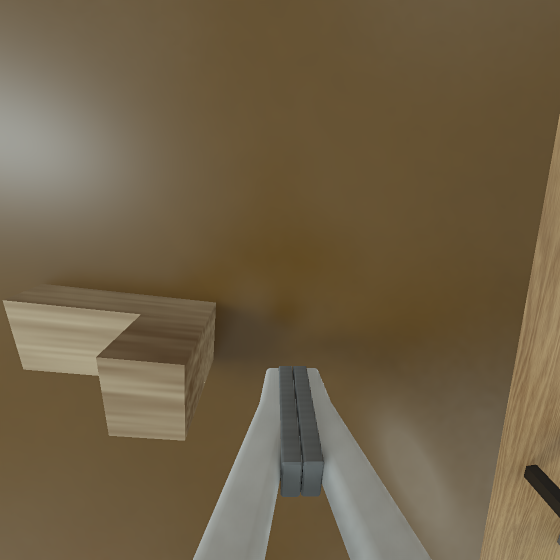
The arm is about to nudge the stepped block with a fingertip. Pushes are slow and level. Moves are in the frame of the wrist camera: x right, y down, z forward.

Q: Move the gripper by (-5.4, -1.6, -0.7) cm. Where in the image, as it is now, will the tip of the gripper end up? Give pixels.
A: (155, 347)

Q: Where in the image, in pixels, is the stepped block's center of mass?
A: (135, 346)

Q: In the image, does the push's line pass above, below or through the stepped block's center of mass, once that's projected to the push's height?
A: Above it

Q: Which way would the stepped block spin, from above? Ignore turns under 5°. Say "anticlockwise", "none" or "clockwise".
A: anticlockwise
